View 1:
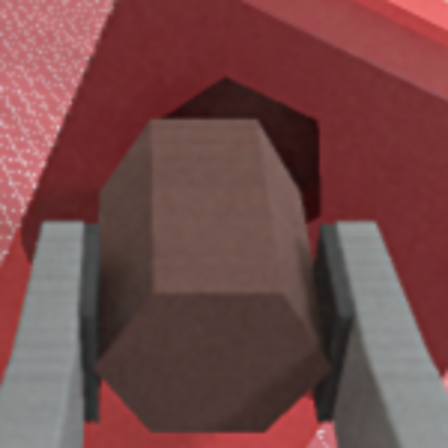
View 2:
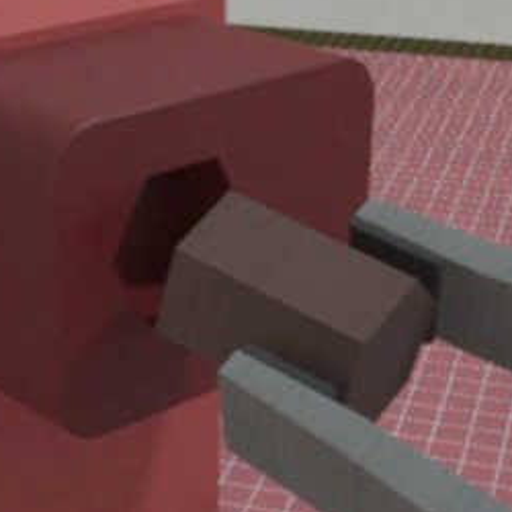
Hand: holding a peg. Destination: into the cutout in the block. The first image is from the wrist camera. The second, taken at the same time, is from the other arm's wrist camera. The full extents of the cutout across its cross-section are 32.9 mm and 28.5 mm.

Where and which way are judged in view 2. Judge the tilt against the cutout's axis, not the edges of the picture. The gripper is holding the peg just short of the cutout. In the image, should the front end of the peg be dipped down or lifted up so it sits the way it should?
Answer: down

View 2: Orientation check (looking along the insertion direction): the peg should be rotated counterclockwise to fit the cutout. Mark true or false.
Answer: False

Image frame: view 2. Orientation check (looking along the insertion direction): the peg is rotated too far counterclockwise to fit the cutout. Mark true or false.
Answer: True

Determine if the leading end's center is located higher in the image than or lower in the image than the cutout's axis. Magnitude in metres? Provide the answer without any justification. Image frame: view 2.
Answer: Lower, 0.0029 m

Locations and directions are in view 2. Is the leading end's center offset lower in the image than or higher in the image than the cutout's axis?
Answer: Lower

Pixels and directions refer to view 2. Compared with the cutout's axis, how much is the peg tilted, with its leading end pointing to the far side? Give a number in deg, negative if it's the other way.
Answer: -18

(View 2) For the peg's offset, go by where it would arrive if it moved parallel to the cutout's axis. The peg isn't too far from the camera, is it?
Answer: No, it isn't.

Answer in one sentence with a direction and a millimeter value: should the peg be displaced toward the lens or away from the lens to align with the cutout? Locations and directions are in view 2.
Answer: It should be displaced 3.7 mm away from the lens.
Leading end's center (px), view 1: (199, 192)
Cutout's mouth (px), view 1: (232, 174)
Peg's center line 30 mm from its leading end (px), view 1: (210, 334)
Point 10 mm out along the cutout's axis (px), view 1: (229, 197)
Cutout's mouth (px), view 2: (182, 242)
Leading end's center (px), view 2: (208, 271)
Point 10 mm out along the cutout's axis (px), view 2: (220, 258)
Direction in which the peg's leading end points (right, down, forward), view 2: [-0.80, -0.45, 0.40]
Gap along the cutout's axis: 0.0121 m
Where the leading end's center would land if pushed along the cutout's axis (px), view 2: (162, 251)
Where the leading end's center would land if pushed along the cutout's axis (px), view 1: (205, 164)
